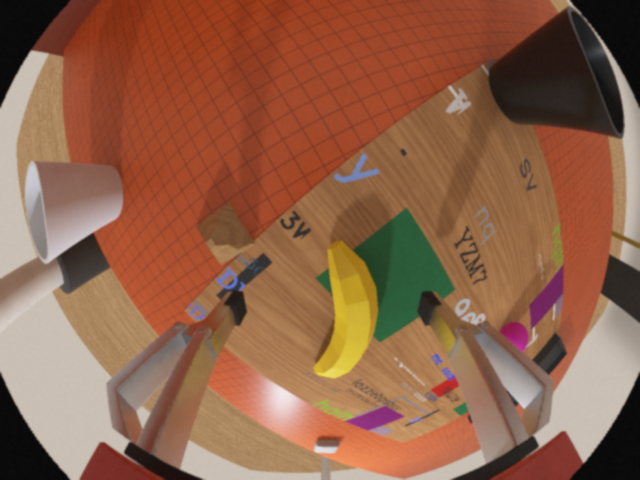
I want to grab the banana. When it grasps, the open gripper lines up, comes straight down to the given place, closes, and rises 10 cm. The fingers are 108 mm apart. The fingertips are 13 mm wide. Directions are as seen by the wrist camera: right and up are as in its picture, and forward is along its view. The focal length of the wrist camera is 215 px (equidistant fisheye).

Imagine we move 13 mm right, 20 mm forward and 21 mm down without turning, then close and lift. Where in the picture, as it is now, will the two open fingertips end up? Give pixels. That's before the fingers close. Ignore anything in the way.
[274, 322] and [420, 319]

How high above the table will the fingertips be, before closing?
8 mm

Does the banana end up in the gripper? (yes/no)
yes
